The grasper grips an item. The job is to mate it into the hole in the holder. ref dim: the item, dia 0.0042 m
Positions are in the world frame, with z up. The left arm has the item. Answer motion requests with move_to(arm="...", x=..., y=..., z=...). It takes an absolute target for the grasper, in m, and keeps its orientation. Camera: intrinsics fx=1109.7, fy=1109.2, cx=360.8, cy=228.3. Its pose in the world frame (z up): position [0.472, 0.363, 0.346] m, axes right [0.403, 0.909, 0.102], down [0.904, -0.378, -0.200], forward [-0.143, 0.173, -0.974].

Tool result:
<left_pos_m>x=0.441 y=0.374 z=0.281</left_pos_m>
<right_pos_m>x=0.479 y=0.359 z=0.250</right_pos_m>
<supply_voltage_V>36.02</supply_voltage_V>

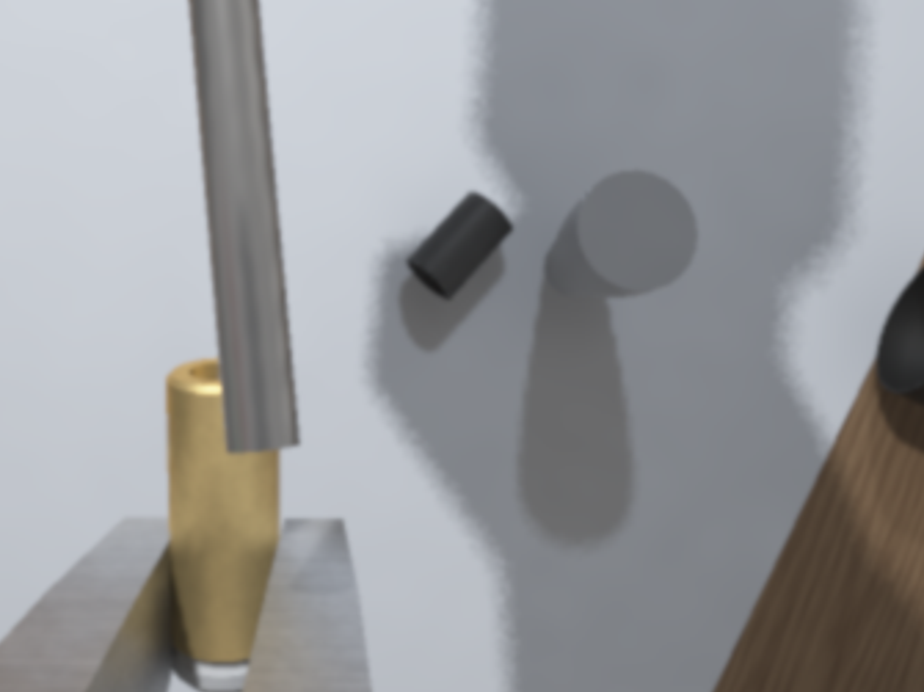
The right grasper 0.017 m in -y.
move_to(arm="right", x=0.479, y=0.342, z=0.250)
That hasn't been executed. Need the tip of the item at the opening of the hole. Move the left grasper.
move_to(arm="left", x=0.435, y=0.374, z=0.263)
